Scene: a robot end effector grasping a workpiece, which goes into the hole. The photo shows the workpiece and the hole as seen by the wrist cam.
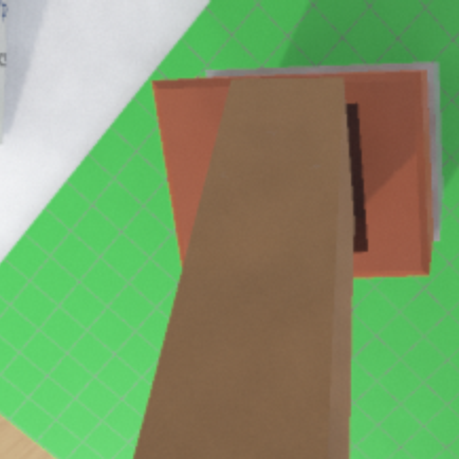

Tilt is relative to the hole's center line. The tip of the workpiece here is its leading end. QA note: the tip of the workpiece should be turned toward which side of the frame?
Right
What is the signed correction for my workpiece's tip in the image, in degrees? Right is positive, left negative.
4°
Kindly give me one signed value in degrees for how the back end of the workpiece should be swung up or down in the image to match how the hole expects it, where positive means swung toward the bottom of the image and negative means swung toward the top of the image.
-20°
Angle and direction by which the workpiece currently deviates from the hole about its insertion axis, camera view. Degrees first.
2° clockwise
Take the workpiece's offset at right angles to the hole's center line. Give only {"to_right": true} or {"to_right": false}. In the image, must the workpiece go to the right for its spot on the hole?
{"to_right": true}
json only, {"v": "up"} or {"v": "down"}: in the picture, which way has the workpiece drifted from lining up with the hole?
{"v": "up"}
